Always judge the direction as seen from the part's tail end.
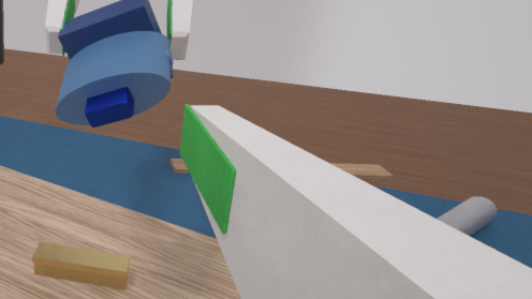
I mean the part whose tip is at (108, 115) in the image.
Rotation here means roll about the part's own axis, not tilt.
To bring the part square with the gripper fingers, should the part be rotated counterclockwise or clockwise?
Counterclockwise

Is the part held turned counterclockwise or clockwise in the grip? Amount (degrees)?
24 degrees clockwise

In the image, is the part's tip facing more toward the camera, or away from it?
Toward
